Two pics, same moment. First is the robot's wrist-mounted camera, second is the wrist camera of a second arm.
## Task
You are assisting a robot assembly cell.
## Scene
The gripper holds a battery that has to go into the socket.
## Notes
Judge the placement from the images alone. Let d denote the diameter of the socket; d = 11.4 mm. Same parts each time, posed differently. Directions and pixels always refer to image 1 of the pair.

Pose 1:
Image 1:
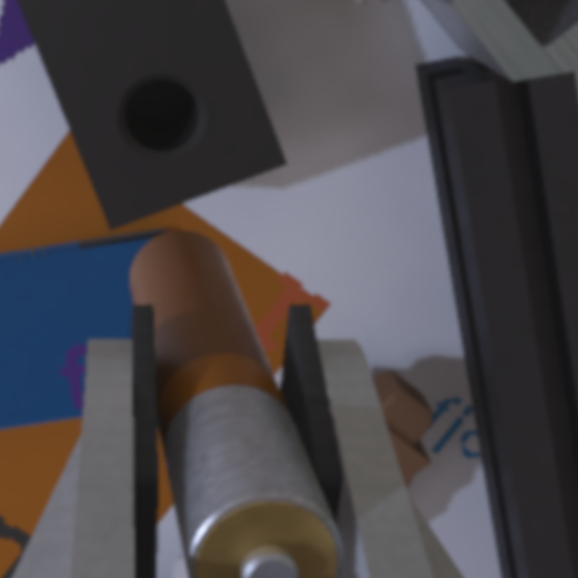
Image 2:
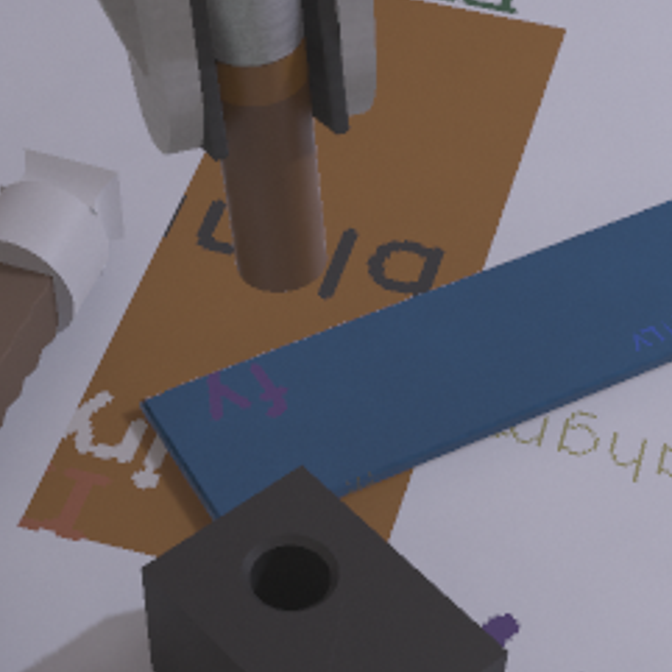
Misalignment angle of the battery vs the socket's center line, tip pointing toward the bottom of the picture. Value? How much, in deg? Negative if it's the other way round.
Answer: -3.3
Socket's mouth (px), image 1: [162, 117]

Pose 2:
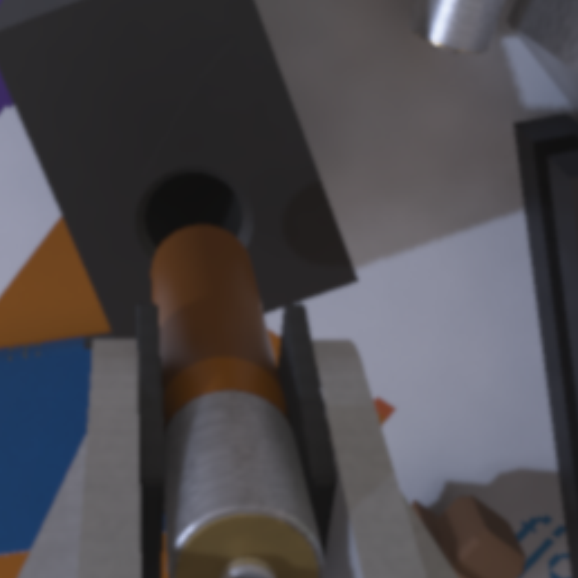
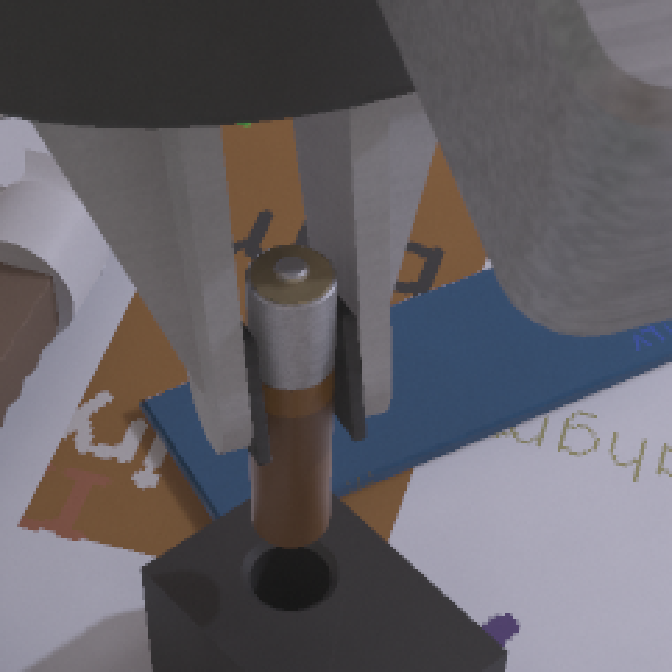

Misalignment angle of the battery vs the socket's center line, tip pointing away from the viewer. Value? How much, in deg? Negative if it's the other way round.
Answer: 0.0
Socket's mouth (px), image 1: [194, 222]

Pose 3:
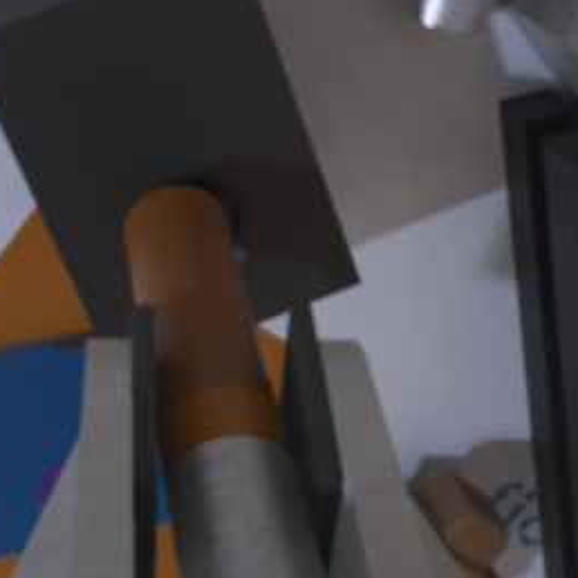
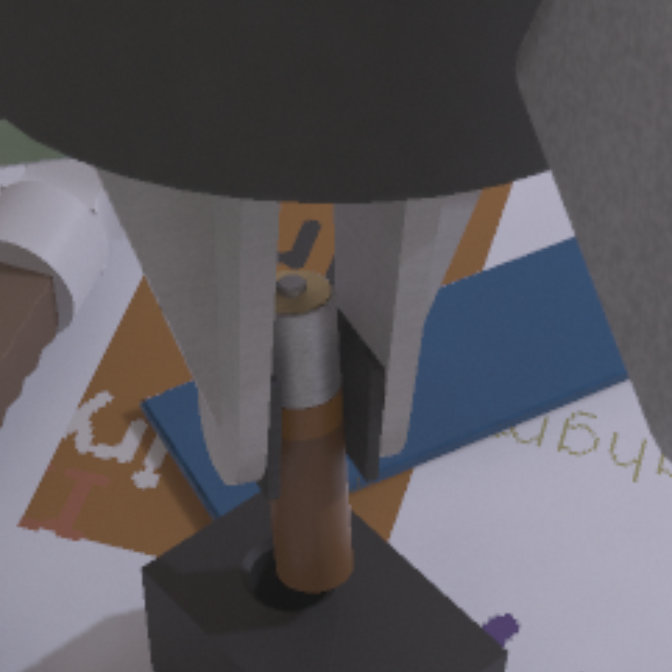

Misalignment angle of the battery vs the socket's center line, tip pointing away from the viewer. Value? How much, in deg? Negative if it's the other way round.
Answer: -12.3
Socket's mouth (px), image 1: [191, 231]

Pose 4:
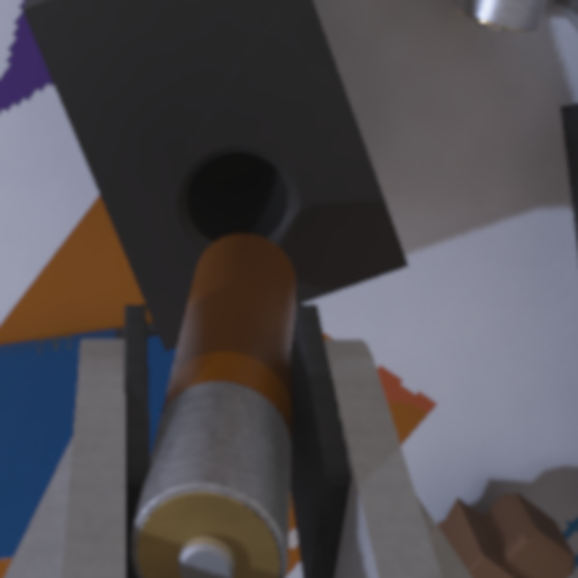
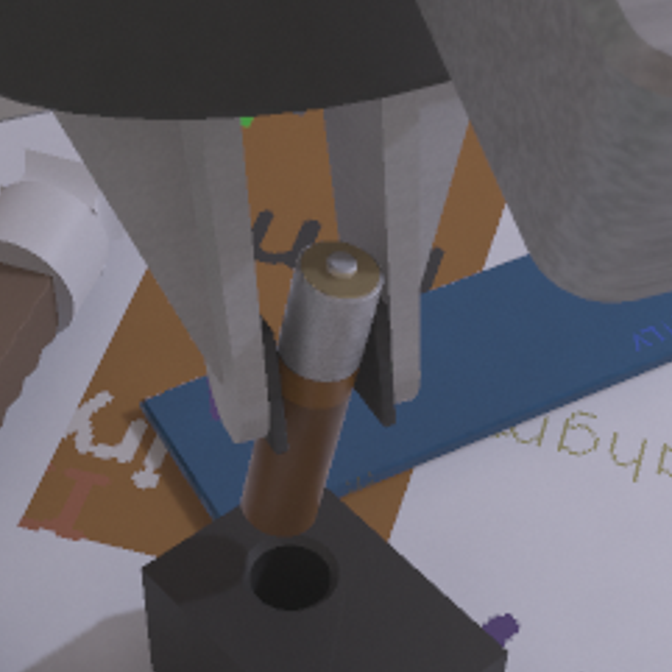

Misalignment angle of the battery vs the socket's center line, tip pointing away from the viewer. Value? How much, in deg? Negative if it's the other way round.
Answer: 4.5
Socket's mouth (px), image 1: [238, 204]
